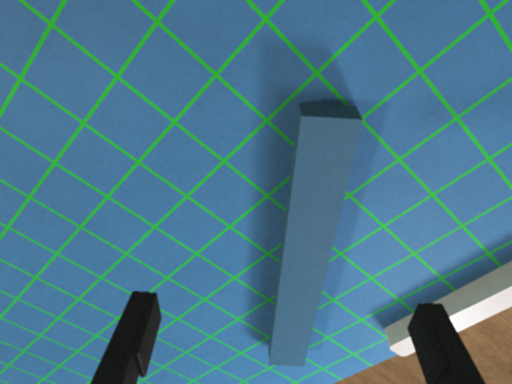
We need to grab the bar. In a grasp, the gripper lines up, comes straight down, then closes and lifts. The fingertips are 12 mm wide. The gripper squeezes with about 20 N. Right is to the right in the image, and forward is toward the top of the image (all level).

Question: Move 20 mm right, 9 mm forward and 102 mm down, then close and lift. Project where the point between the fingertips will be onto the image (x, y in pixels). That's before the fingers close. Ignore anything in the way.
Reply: (317, 131)

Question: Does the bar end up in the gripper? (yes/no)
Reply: yes

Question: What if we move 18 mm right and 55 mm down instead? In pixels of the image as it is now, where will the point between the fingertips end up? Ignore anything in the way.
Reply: (322, 200)

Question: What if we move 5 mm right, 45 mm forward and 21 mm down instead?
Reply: (308, 146)

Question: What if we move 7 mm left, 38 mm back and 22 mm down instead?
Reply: (261, 322)

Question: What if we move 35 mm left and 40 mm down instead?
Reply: (191, 221)

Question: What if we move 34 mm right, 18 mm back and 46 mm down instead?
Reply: (359, 247)

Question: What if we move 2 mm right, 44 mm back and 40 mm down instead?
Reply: (282, 296)

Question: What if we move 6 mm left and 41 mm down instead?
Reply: (265, 222)
